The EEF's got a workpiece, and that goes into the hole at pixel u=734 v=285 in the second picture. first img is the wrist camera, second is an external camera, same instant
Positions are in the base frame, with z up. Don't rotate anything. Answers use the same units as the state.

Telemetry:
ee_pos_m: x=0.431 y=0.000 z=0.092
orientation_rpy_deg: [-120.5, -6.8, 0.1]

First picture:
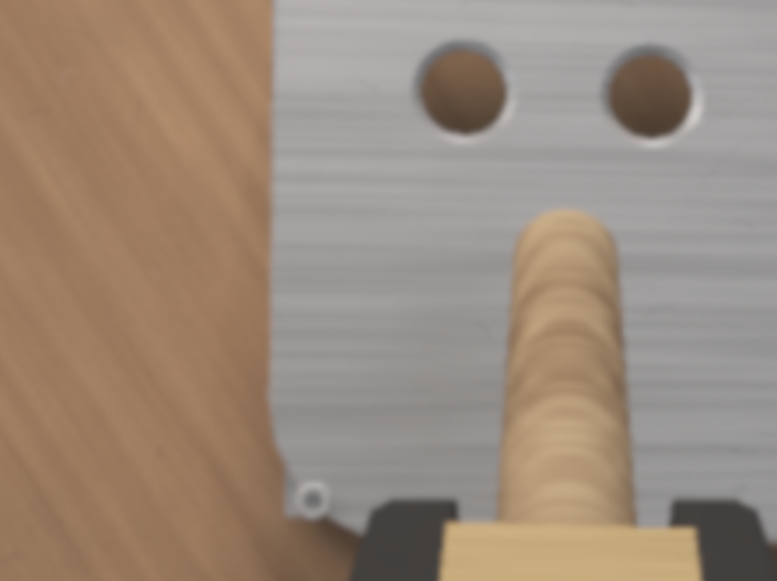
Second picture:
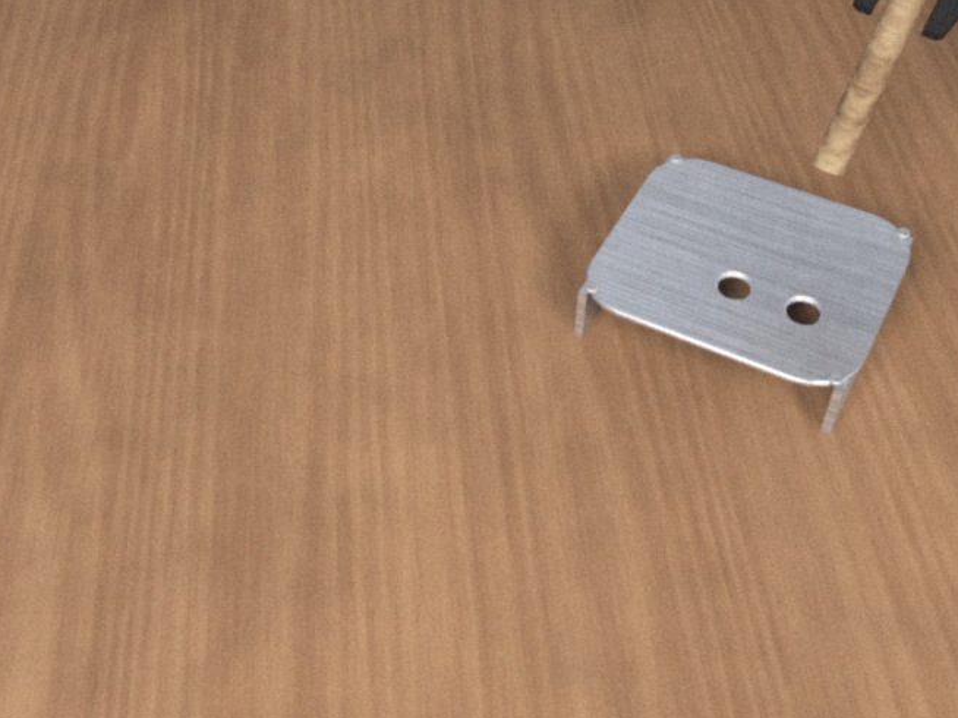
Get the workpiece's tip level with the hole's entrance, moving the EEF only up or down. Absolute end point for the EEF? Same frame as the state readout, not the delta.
x=0.431 y=0.000 z=0.053
